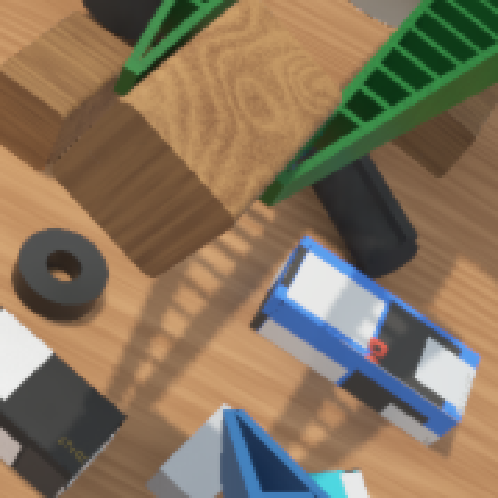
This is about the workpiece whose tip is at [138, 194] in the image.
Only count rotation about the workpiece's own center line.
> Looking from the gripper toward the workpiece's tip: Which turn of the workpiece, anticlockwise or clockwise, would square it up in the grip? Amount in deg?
Clockwise, 15°
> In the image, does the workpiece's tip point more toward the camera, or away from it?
Toward
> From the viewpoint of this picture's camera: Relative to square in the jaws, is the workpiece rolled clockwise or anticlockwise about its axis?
Clockwise
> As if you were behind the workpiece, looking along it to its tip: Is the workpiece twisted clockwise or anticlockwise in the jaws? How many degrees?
Anticlockwise, 15°
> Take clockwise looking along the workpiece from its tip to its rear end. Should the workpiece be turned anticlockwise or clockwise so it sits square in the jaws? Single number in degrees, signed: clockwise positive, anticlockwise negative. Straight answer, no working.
-15
